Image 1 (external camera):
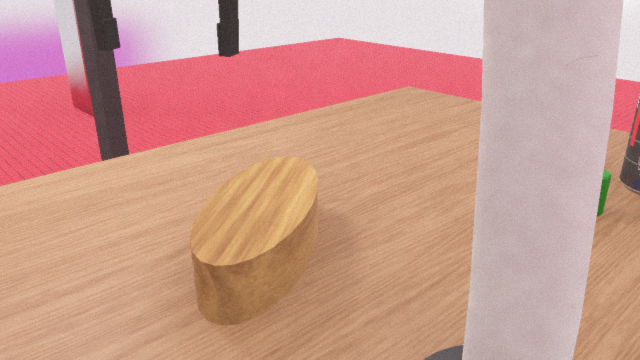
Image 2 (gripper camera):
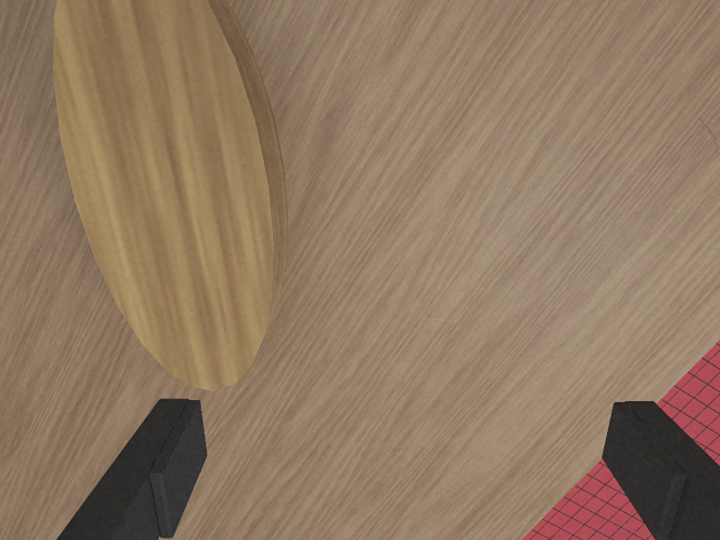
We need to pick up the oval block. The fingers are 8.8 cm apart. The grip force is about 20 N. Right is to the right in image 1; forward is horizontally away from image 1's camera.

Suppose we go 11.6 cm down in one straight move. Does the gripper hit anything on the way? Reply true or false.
true
